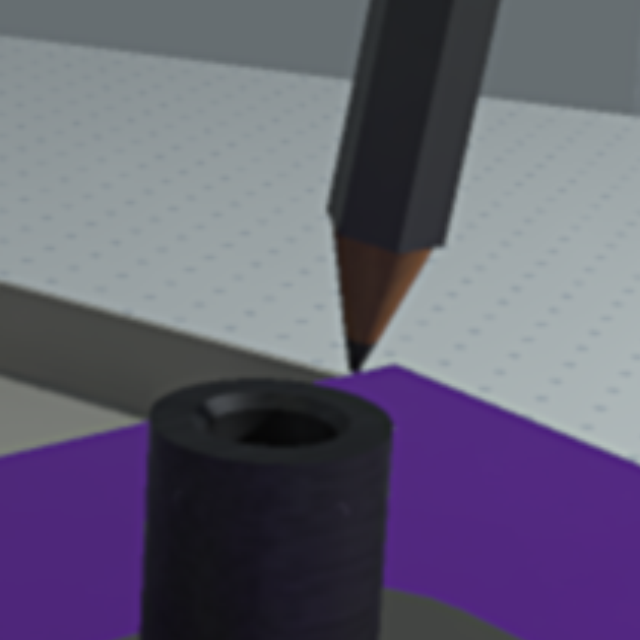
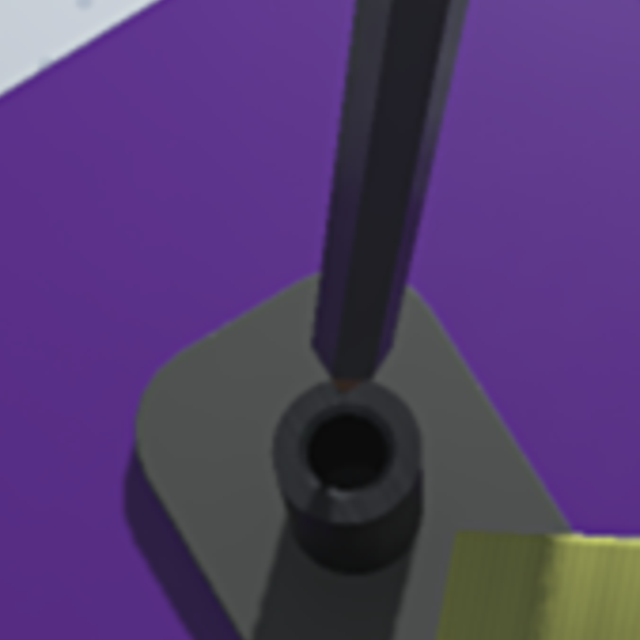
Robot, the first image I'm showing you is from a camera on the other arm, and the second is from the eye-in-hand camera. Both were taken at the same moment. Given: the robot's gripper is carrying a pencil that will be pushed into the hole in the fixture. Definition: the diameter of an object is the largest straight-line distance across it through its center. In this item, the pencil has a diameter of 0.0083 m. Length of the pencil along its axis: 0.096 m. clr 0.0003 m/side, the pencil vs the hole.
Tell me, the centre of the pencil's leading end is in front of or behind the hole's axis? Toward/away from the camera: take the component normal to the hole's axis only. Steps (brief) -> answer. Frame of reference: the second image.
The second image: bottom at (343, 391), hole at (346, 450)
The first image: bottom at (353, 370), hole at (271, 419)
Let g be the gap along the axis, d the offset away from the second image's camera, and s the offset to the right in the second image
s ≈ 0.6 mm
In the second image it looks 6.0 mm out along the axis: 0.3 g + 0.95 d = 6.0
In the first image it looks 3.4 mm out along the axis: 0.94 g + 0.11 d - 0.32 s = 3.4
Solving: g = 3.2 mm, d = 5.3 mm
Final answer: Behind

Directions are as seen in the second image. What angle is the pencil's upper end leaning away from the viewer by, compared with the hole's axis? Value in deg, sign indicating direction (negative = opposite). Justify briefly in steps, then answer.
Bottom at (343, 391)
50 mm back along its center line: (392, 115)
If it were straight, that would be at (314, 183)
The difference has a component of 57.5 px away from the viewer
At about 11.86 px/mm, that's 57.5 / 11.86 = 4.8 mm
Its upper end leans asin(4.8 / 50) = 6° that way, so its bottom points toward the viewer
Final answer: +6
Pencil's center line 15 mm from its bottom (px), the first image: (400, 158)
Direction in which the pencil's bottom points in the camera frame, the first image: [-0.19, 0.93, 0.30]
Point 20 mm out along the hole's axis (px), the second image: (337, 387)
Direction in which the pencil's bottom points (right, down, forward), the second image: [0.00, 0.25, 0.97]
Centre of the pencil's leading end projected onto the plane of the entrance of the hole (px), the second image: (345, 401)
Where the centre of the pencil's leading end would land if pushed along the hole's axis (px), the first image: (351, 417)

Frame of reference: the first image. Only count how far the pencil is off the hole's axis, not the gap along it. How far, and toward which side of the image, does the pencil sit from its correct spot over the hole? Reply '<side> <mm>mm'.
right 5.2mm

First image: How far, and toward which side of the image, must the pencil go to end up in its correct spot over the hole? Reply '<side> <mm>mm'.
left 5.2mm
